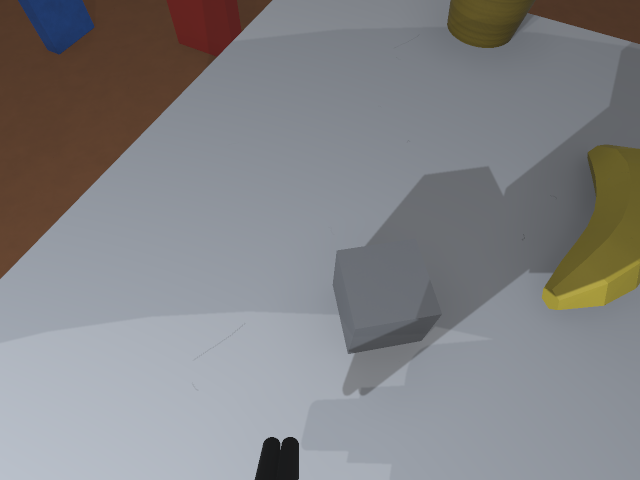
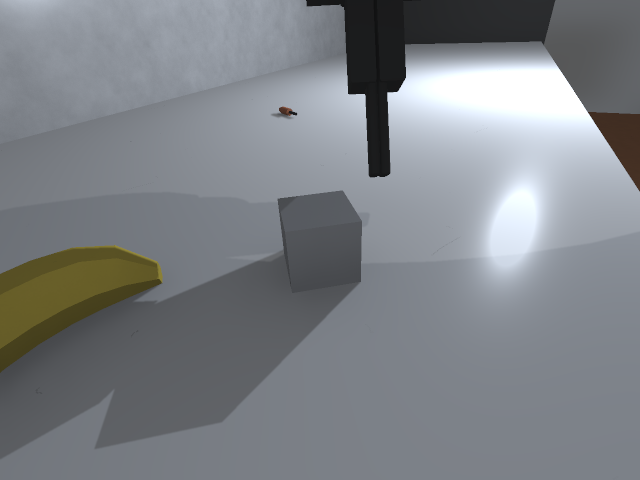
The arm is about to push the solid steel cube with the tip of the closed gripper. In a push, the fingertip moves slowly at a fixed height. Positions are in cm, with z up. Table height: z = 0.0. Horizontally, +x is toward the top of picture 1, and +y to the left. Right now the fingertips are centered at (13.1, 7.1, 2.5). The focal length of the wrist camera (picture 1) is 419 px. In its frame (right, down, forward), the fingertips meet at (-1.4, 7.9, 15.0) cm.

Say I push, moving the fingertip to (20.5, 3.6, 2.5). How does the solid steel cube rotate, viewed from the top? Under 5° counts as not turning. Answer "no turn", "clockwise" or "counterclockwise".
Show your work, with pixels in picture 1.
The push goes from (281, 459) to (367, 274).
In picture 1, it goes mostly up.
The center of mass is at (381, 297). Projected to the push's height, it's at (383, 291).
The push's line passes left of the center of mass.
Pushing up, left of the center of mass, turns it clockwise.
Answer: clockwise

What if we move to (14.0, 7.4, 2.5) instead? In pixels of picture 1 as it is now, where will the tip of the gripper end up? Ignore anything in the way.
(275, 431)

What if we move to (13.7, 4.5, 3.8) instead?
(358, 437)

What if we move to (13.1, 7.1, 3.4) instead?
(279, 457)
